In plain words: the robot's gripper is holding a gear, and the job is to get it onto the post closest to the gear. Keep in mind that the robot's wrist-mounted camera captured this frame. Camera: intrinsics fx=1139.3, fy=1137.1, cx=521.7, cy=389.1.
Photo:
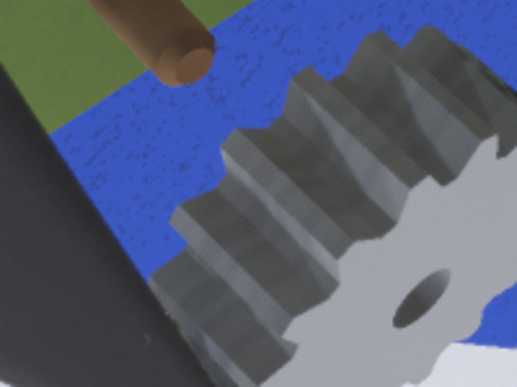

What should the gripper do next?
Tilt the gear's tail end 3 degrees to the left, pivoting on its leading end. Move the gear 0.9 mm further from the camera. Then guide it straight on.

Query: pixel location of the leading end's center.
(322, 203)

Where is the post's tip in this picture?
(194, 66)

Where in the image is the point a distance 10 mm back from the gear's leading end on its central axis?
(402, 279)

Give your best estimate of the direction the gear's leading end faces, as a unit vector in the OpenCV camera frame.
[-0.70, -0.68, 0.22]

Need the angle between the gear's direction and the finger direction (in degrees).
90

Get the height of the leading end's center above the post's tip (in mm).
18.7

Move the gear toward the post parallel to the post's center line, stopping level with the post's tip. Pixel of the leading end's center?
(190, 61)

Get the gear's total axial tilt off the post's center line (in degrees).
3
